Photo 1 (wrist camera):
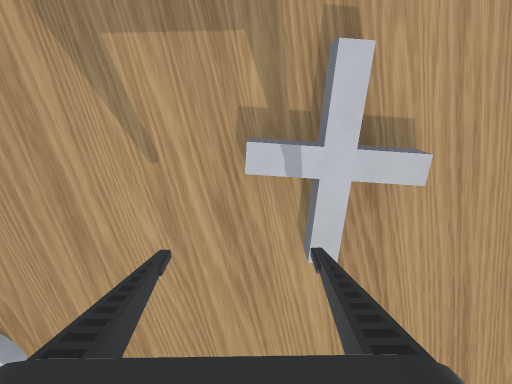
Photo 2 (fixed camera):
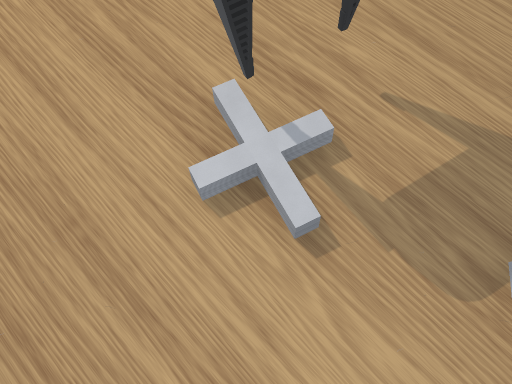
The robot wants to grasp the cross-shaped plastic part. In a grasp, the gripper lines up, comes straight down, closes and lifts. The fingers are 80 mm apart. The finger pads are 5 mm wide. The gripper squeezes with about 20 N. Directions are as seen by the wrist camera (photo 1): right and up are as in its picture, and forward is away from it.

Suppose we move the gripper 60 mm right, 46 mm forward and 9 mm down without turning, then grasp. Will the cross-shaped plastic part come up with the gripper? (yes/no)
yes

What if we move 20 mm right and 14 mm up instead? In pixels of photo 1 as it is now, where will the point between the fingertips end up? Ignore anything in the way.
[275, 228]

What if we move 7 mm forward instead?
[241, 250]

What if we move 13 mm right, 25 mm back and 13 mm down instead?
[264, 289]

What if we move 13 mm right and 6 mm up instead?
[262, 241]

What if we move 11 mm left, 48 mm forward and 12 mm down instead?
[228, 255]

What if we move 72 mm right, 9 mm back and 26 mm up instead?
[372, 208]
